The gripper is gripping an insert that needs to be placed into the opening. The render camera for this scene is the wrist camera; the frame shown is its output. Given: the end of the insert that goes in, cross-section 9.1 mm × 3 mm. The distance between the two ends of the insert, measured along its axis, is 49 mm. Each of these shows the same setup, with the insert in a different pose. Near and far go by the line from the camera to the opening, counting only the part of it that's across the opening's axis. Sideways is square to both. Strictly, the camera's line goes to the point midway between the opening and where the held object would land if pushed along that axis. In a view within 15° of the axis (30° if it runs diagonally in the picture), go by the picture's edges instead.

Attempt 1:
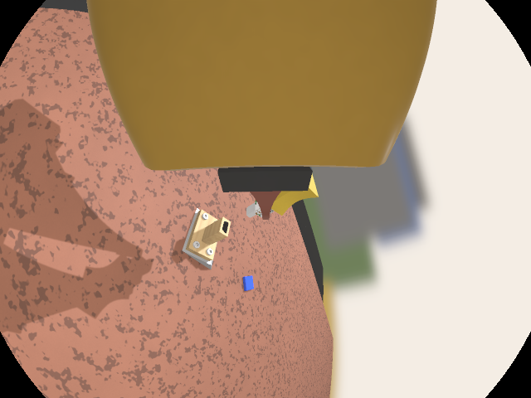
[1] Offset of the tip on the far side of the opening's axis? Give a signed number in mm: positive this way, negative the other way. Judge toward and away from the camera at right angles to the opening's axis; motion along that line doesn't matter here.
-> -1
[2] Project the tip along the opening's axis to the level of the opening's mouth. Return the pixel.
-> [223, 225]
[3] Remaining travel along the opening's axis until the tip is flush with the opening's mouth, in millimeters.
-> 27 mm

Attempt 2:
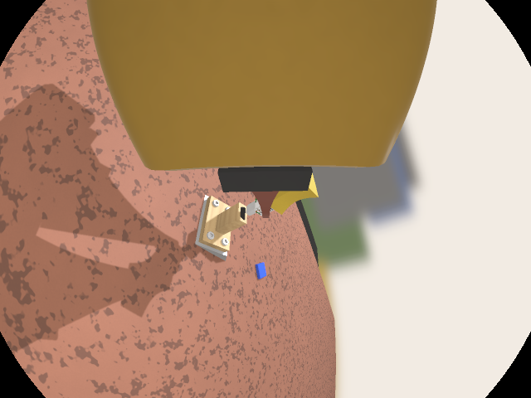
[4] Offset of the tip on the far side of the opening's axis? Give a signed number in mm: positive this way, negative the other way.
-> 0
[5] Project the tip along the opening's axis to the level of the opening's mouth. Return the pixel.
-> [242, 212]
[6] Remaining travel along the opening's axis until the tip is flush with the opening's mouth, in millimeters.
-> 5 mm

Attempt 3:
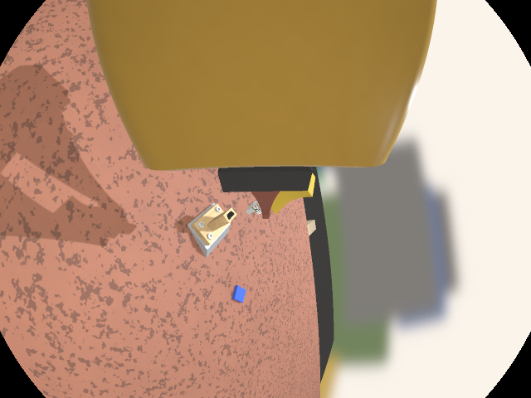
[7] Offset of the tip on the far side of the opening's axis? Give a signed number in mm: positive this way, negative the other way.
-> -17
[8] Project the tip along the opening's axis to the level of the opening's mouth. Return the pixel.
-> [220, 225]
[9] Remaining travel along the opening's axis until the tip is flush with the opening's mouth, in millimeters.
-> 34 mm

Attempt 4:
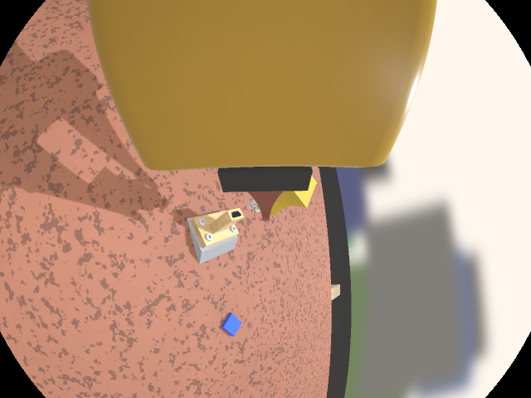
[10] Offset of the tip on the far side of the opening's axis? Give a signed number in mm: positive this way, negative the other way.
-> 0
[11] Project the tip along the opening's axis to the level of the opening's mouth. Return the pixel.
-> [236, 213]
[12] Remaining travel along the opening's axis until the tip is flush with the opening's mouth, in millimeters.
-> 15 mm

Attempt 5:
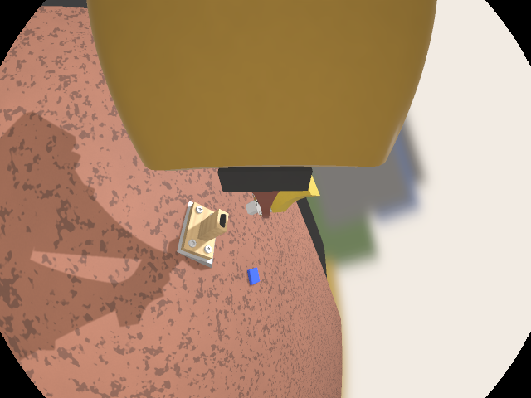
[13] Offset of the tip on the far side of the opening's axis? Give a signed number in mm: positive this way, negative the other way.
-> 14
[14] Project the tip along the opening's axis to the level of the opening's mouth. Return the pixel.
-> [236, 216]
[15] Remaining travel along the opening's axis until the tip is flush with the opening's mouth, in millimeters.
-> 12 mm

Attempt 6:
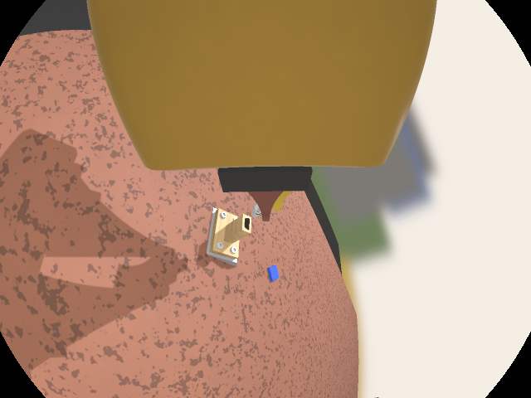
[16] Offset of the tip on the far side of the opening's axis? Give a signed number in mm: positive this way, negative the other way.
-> -3
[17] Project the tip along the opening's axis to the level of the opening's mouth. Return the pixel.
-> [242, 220]
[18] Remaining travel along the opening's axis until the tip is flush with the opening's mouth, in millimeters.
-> 14 mm
